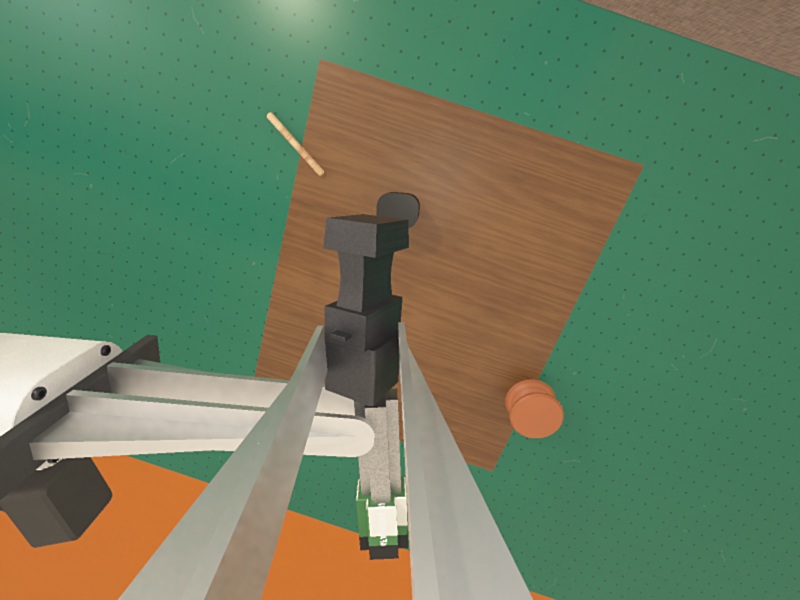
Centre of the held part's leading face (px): (362, 385)
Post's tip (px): (376, 394)
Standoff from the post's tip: 0.5 cm
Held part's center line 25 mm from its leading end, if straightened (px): (358, 331)
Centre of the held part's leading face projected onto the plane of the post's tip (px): (363, 395)
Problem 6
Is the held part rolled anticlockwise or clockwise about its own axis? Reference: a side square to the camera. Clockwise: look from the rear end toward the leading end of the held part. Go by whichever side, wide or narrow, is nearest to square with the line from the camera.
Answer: Clockwise
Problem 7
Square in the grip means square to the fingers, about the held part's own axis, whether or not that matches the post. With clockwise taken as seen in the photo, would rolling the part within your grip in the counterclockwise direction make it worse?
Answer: No
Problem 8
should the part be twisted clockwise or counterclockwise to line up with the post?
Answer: counterclockwise
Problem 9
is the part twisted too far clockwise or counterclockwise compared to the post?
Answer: clockwise
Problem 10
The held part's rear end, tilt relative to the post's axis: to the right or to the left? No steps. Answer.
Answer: Right
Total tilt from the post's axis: 5.6°
